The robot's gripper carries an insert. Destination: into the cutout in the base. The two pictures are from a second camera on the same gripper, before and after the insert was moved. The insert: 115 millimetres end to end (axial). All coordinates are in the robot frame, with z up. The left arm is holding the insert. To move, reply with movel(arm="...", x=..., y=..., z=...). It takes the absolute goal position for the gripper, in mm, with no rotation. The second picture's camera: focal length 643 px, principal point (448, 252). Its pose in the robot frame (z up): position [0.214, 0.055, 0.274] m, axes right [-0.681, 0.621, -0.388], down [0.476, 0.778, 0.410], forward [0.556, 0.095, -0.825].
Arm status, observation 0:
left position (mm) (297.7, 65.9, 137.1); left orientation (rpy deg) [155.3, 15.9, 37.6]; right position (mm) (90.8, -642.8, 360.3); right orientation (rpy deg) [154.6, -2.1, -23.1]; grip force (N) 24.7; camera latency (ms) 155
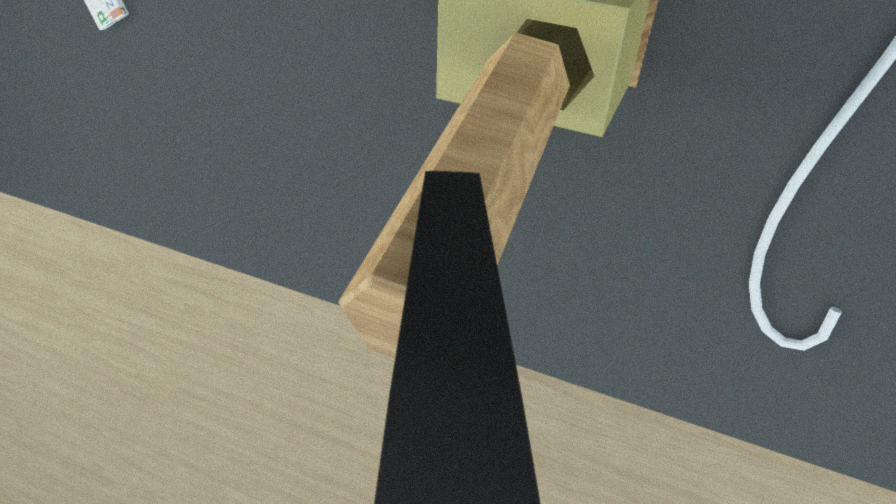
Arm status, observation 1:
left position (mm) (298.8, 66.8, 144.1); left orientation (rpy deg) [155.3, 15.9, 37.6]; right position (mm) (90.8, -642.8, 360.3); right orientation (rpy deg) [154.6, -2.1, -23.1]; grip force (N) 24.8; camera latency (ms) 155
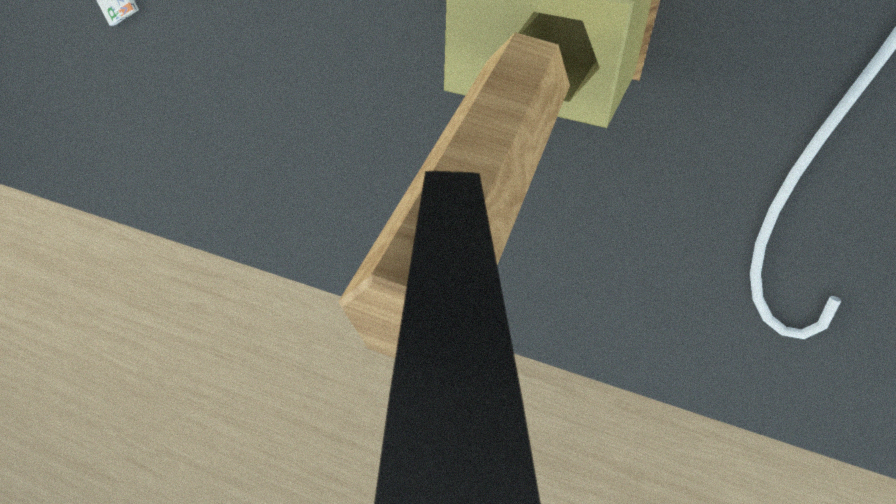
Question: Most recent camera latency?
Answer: 155 ms

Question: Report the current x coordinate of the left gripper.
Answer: 298.8 mm
